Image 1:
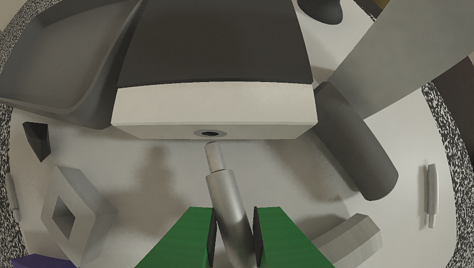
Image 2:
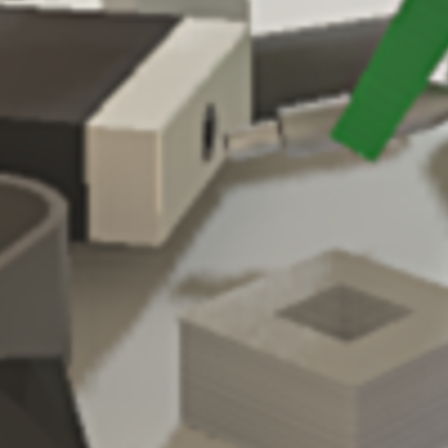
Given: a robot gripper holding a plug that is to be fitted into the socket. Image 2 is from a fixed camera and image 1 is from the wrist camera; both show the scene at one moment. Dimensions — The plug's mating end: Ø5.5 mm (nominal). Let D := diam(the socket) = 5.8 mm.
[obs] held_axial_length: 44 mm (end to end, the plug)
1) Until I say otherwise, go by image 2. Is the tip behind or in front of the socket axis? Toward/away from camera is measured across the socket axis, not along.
behind

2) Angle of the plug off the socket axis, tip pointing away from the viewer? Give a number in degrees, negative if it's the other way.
-11.5

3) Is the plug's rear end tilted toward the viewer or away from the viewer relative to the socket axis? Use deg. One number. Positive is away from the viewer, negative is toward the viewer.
+11.5

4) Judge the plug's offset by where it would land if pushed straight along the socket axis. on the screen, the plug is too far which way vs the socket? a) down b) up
a

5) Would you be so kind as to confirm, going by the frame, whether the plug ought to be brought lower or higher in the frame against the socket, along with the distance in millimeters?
Higher, 2.1 mm

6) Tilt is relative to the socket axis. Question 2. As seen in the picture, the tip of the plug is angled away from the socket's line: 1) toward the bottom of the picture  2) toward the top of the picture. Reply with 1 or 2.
1
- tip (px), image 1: (211, 143)
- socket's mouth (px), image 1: (210, 133)
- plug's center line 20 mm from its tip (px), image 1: (226, 201)
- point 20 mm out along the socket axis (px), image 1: (209, 194)
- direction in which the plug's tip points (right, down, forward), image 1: [-0.28, -0.87, 0.41]
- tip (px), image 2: (224, 146)
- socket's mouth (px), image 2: (208, 133)
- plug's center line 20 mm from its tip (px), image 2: (331, 124)
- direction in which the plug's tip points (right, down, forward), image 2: [-0.98, 0.20, 0.00]
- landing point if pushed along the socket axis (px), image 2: (209, 145)
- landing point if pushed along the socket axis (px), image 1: (211, 135)
